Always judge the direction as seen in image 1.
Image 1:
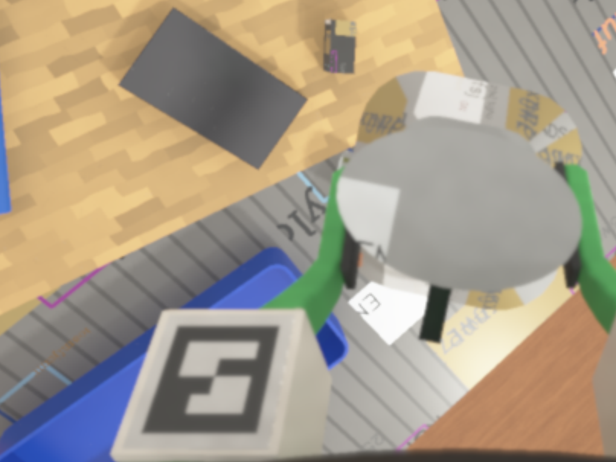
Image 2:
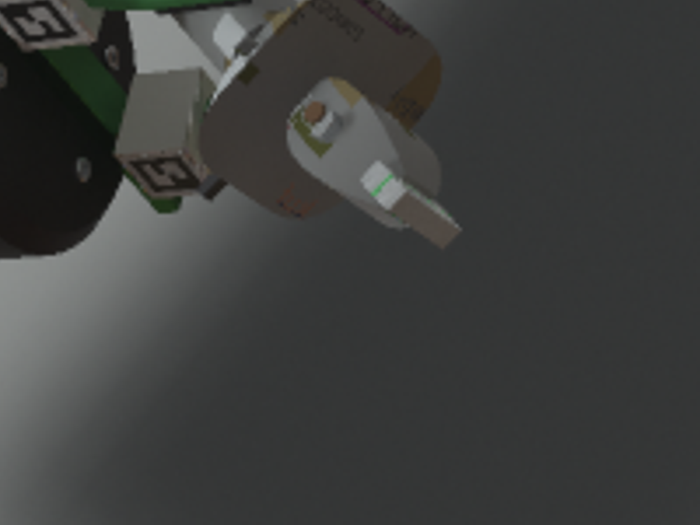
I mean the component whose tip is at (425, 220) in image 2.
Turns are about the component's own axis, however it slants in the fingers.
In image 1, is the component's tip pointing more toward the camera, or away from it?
Away
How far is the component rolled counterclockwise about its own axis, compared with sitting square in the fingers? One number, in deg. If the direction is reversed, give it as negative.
-12
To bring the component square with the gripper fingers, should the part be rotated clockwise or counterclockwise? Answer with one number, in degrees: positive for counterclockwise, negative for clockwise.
12
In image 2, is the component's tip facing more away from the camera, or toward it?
Toward
